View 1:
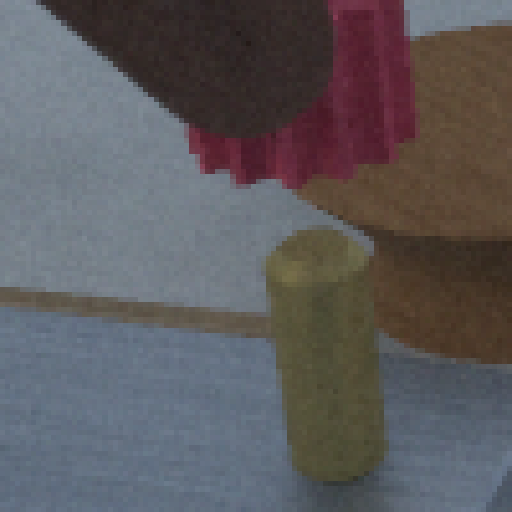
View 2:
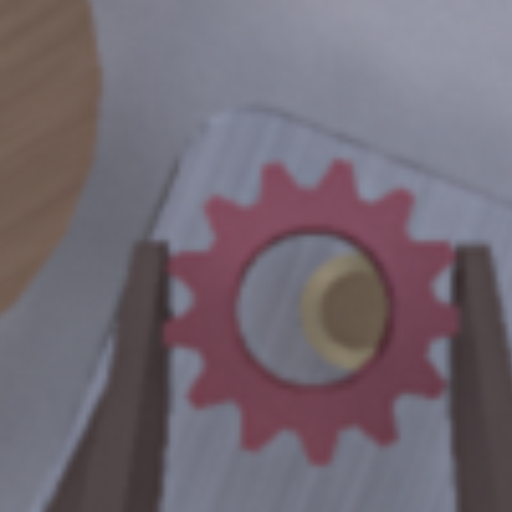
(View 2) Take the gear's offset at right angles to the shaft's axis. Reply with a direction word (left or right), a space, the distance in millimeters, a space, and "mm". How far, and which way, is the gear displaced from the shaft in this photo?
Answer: left 5.1 mm
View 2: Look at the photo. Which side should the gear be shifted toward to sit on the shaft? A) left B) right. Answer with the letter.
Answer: B
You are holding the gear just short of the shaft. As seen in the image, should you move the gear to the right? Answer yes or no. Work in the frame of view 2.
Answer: Yes
